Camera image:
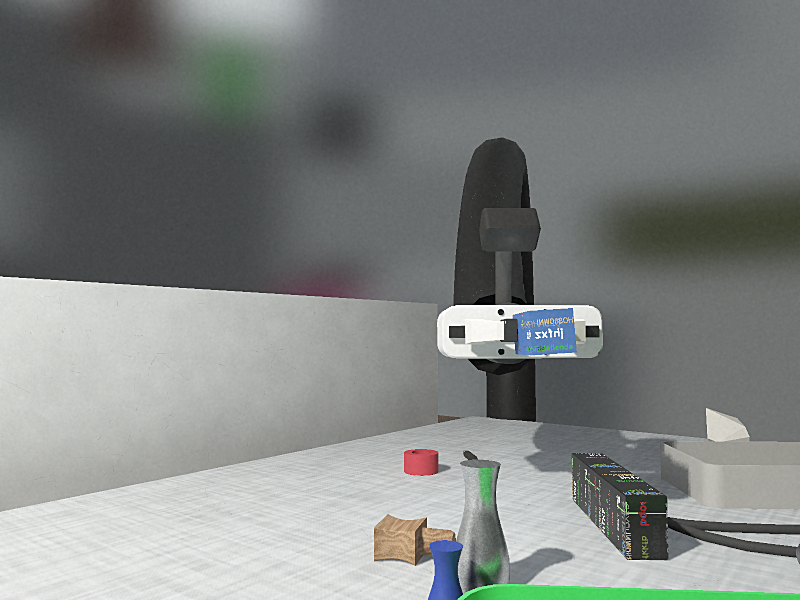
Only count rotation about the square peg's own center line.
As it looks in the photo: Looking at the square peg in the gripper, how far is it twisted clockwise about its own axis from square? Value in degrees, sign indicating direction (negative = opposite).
-4
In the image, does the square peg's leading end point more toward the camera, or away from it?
Toward
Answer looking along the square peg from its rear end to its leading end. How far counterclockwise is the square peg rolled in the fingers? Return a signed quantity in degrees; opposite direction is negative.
-4
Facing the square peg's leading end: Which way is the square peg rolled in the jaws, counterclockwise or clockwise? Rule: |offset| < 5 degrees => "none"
none
